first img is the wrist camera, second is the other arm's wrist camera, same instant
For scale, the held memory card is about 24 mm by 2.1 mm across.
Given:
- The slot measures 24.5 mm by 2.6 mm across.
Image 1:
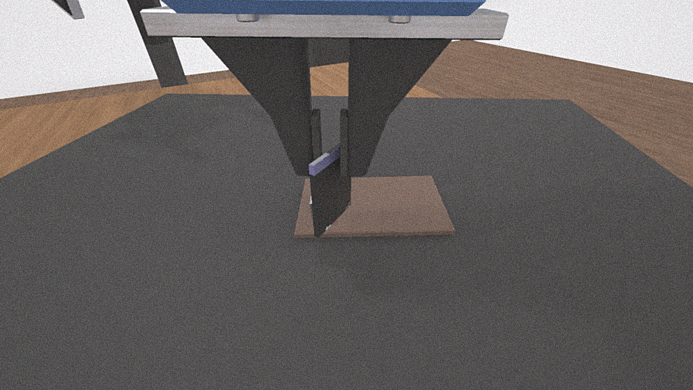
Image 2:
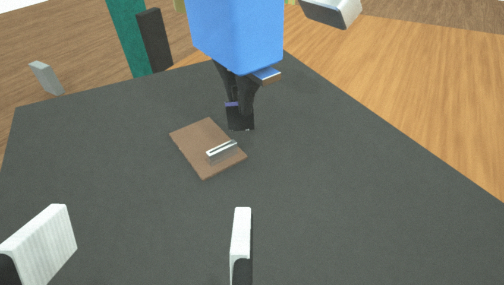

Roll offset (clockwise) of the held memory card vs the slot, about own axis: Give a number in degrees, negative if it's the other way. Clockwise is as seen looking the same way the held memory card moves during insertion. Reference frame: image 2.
32
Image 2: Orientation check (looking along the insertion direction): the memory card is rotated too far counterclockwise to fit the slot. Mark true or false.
False
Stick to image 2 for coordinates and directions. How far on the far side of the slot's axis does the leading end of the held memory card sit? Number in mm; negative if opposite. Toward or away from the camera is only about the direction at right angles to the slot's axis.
19.6
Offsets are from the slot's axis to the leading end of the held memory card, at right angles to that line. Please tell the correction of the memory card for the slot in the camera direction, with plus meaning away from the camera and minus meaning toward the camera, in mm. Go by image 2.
-19.6 mm
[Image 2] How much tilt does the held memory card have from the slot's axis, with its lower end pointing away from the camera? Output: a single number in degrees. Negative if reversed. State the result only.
-2
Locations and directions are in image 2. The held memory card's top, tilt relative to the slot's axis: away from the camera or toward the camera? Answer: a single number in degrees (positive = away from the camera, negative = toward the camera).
2
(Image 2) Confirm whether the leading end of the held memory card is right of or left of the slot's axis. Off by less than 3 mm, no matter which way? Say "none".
Right
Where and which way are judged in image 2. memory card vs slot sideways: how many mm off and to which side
19.6 mm, right
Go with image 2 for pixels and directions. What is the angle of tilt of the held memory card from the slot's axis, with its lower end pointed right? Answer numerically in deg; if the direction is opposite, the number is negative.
1
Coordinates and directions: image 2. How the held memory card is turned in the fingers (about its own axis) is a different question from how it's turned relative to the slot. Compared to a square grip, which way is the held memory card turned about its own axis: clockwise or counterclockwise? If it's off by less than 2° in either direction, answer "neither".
Clockwise
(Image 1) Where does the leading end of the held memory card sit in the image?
(333, 219)
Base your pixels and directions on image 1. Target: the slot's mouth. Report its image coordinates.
(319, 184)
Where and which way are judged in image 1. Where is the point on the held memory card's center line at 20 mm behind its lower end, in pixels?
(332, 179)
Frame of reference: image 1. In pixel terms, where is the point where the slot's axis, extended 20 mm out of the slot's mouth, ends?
(315, 147)
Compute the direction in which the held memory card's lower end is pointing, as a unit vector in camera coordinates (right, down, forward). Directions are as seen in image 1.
[-0.01, 0.81, 0.59]
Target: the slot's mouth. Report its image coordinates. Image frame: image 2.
(221, 147)
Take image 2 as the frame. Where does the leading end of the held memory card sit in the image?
(241, 130)
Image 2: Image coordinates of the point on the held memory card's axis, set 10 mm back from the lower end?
(240, 121)
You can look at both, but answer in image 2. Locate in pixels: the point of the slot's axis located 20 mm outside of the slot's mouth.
(219, 129)
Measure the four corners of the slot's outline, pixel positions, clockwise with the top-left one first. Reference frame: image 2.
(208, 152), (232, 140), (234, 142), (210, 153)
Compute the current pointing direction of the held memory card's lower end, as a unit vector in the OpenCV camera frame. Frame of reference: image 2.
[0.05, 0.75, 0.66]
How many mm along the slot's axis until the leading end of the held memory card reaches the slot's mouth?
0.5 mm
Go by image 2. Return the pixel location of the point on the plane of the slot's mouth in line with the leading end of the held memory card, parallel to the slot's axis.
(241, 130)
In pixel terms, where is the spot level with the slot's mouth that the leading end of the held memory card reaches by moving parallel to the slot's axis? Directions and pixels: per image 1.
(333, 220)
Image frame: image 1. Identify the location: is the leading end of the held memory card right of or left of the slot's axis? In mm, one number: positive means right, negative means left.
5.1
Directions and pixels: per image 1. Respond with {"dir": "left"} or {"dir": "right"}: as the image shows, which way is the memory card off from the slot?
{"dir": "right"}
